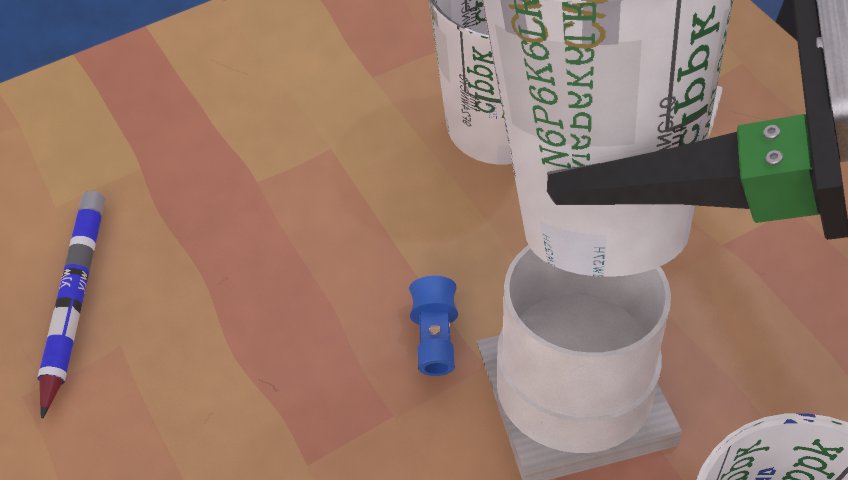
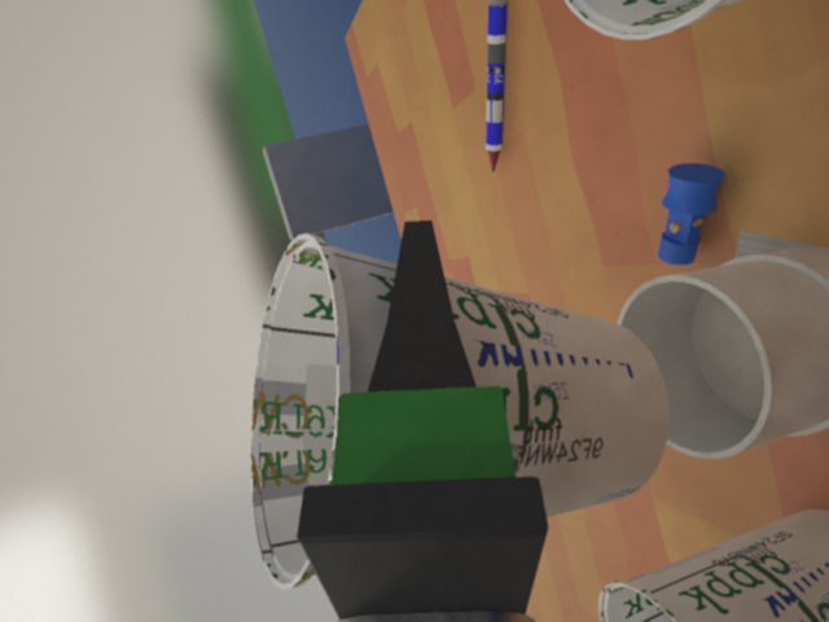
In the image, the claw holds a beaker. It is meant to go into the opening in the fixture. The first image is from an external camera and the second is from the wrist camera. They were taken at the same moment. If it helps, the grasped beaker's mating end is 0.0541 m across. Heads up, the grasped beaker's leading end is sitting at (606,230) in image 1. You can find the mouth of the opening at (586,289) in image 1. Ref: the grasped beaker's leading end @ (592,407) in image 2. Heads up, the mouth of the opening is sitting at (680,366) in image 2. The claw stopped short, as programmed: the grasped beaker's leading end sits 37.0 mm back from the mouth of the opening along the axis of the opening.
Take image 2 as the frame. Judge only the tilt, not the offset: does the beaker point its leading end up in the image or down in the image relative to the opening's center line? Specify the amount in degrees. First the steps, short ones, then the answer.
Leading end at (592,407)
50 mm back along its center line: (451,404)
If it were straight, that would be at (445,448)
The difference has a component of 39.6 px up in the image
At about 3.81 px/mm, that's 39.6 / 3.81 = 10.4 mm
Its rear end leans asin(10.4 / 50) = 12° that way, so its leading end points down in the image
Final answer: down, 12 degrees
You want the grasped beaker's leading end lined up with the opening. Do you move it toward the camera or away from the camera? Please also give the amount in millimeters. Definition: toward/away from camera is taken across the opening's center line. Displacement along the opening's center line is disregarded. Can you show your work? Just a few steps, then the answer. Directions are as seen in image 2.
Image 2: leading end at (592,407), opening at (680,366)
Image 1: leading end at (606,230), opening at (586,289)
Let g be the gap along the axis, d the offset away from image 2's camera, and s the offset downward in image 2
s ≈ 5.3 mm
In image 2 it looks 27.2 mm out along the axis: 0.7 g + 0.71 d - 0.01 s = 27.2
In image 1 it looks 20.6 mm out along the axis: 0.64 g - 0.69 d - 0.35 s = 20.6
Solving: g = 37.1 mm, d = 1.8 mm
Final answer: toward, 1.8 mm
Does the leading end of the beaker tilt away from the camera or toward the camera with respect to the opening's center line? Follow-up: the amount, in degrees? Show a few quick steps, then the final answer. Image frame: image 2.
If it were straight, the beaker would be seen about 54° from end-on
It's seen about 45° from end-on
Its rear end leans 54 - 45 = 9° toward the camera, so its leading end points away from the camera
Final answer: away, 9 degrees
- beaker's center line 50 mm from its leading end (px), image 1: (605,93)
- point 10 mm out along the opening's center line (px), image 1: (588,271)
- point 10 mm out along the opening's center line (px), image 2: (657,372)
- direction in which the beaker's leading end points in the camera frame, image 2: [0.89, 0.10, 0.44]
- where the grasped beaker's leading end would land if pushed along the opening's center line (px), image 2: (682,383)
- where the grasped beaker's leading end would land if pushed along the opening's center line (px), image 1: (596,299)
